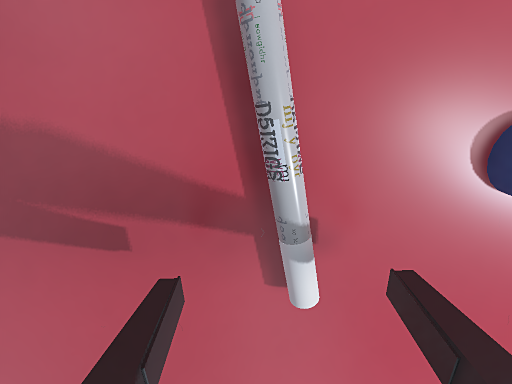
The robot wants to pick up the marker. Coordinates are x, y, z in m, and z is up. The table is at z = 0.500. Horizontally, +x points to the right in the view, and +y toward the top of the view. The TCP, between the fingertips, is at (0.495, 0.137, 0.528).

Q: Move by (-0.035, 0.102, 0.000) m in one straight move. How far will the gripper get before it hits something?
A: All the way
